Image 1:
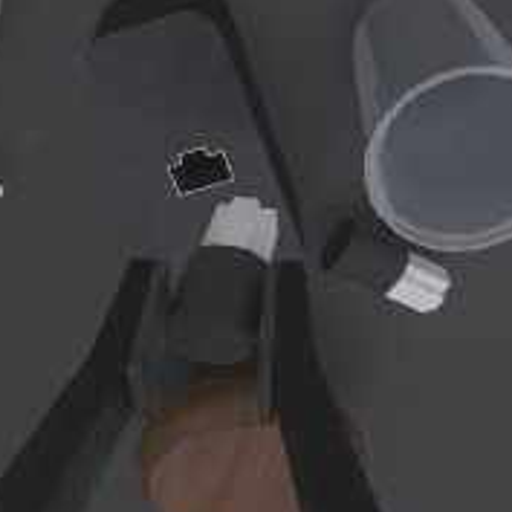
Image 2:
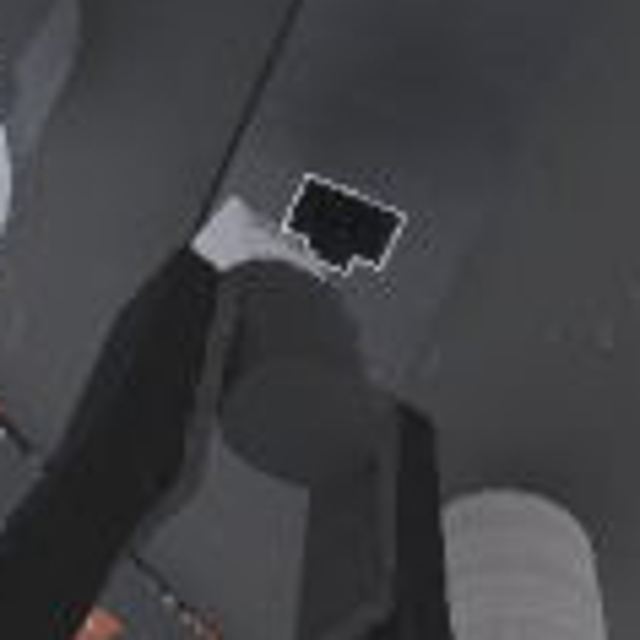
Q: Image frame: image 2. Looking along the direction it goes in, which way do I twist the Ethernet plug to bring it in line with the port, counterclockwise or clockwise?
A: Twist it 17° counterclockwise.
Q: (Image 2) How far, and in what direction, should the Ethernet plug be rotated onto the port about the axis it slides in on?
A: 17 degrees counterclockwise
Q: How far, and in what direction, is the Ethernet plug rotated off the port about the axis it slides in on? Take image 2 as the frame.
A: 17 degrees clockwise
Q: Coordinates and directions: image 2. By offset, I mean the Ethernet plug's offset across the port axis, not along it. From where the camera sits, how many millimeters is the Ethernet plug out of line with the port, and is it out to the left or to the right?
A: 9 mm, to the left
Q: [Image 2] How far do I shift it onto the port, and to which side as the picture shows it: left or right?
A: 9 mm to the right
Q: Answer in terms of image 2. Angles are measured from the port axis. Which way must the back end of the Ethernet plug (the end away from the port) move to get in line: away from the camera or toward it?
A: Toward it
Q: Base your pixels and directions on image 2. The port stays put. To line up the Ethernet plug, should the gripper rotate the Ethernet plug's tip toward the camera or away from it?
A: Rotate the tip 3° away from the camera.
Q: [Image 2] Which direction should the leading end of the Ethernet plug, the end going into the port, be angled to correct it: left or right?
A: right
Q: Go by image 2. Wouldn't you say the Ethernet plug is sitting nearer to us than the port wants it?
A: Yes
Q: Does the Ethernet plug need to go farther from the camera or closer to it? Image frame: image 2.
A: Farther from the camera, by 4 mm.
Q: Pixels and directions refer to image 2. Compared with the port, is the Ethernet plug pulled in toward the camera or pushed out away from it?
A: Pulled in
